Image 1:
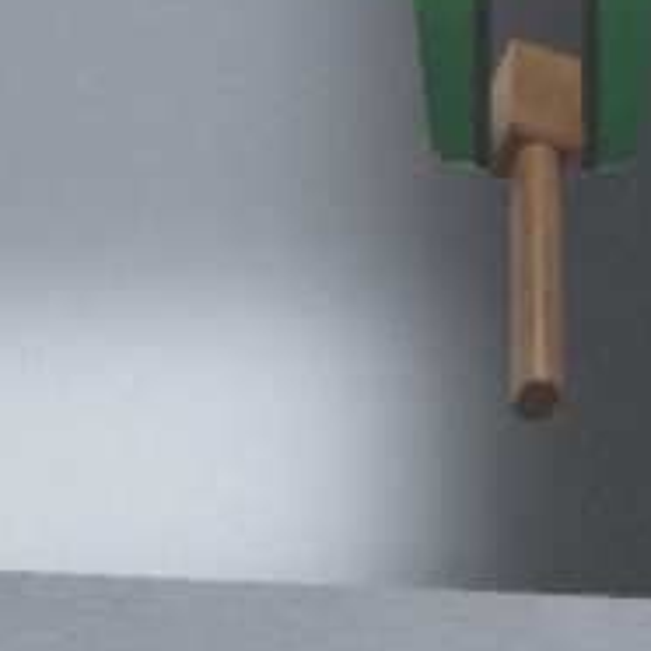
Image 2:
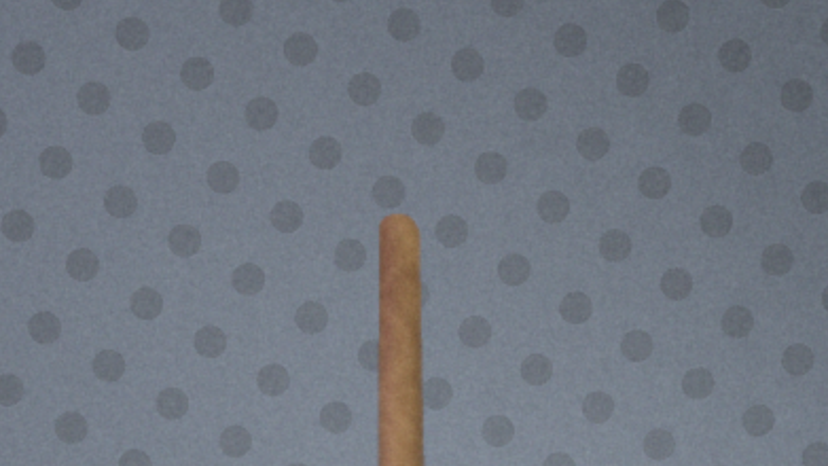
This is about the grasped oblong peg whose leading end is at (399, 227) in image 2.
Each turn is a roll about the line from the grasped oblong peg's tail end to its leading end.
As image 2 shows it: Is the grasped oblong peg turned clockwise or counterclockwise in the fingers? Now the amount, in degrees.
counterclockwise, 20°

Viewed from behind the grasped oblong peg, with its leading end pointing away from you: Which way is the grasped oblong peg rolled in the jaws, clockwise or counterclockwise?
counterclockwise

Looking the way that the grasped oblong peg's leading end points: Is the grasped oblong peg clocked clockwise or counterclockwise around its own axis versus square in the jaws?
counterclockwise
